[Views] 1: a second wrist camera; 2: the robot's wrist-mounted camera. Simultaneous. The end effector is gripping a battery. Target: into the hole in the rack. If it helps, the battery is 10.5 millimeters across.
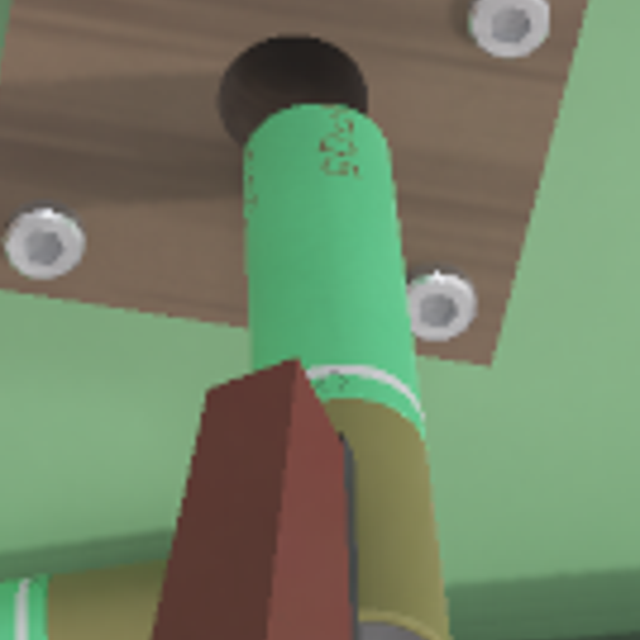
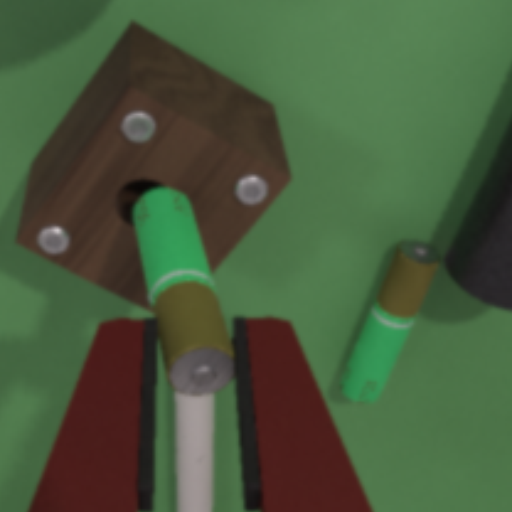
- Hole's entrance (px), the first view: (293, 100)
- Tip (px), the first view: (315, 158)
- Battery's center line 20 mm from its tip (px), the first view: (333, 364)
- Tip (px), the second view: (161, 211)
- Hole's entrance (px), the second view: (144, 203)
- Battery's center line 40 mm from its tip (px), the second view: (197, 354)
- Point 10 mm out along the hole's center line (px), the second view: (144, 234)
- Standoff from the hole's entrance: 3 mm
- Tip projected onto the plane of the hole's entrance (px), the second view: (161, 202)
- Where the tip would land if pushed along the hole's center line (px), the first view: (315, 134)
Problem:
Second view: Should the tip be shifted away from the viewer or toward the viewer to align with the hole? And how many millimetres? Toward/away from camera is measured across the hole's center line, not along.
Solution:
0 mm
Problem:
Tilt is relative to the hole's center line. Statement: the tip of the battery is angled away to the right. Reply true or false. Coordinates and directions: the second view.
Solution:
false
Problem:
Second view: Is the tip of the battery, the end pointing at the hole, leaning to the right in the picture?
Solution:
No
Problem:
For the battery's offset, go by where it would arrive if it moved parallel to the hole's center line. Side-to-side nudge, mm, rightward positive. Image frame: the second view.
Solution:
-3 mm
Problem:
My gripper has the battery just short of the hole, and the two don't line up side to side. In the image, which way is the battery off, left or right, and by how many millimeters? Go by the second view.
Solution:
Right, 3 mm
